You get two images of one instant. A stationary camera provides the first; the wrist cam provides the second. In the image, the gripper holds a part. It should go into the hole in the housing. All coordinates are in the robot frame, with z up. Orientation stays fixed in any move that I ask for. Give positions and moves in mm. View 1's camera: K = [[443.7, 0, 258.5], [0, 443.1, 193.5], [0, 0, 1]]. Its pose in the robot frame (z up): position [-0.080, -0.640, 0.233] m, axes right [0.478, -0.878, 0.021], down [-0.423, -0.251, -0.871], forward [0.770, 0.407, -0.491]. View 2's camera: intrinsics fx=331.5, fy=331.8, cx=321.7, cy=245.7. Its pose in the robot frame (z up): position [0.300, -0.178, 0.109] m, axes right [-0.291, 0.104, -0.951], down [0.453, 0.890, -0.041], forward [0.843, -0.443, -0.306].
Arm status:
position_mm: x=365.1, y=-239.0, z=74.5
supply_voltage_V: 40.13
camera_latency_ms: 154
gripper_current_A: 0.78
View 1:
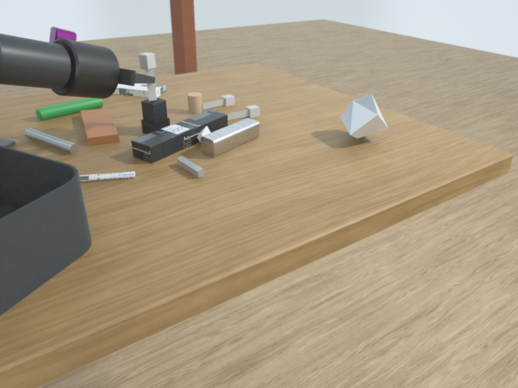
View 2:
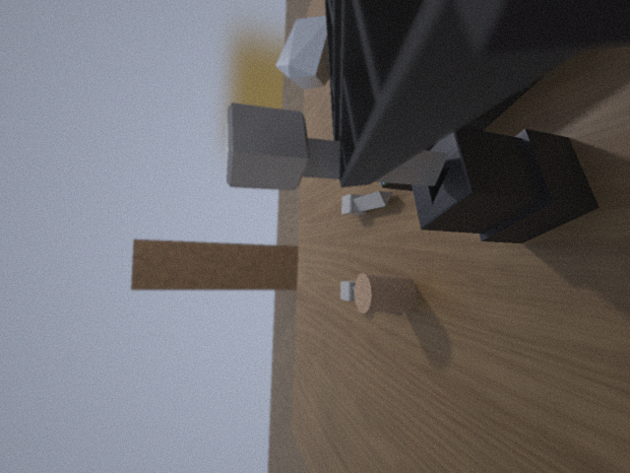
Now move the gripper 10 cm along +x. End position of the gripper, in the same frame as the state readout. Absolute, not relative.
x=465.1, y=-239.0, z=74.5
